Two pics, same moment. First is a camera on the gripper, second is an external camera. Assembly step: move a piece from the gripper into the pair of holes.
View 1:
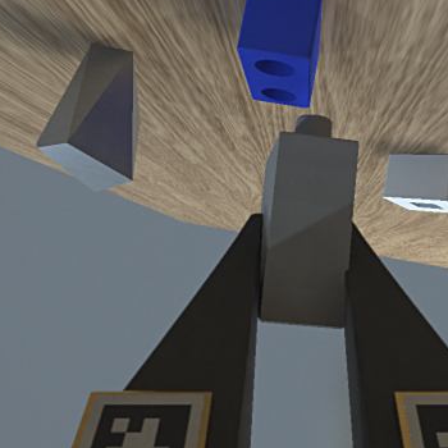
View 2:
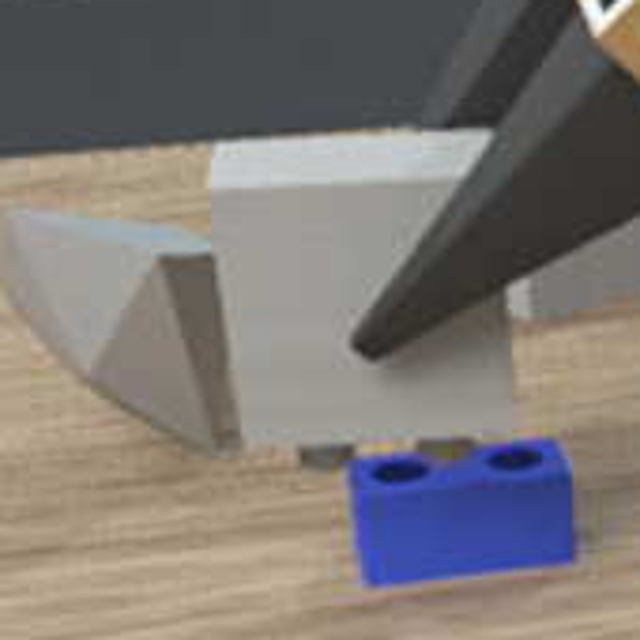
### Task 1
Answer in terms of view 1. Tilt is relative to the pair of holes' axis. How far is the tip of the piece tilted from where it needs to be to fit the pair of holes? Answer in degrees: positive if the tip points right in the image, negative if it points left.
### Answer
-4°
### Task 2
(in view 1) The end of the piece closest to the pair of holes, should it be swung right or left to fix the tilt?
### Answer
It should be swung right.
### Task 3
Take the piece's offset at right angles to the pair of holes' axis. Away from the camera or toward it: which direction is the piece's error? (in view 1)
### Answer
Away from the camera.
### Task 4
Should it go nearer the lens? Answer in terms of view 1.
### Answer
Yes
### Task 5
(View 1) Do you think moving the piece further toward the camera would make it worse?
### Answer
No
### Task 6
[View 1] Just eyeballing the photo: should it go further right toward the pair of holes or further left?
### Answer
It should go further left.
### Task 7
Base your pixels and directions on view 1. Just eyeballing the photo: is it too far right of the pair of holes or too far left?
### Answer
It's too far right.
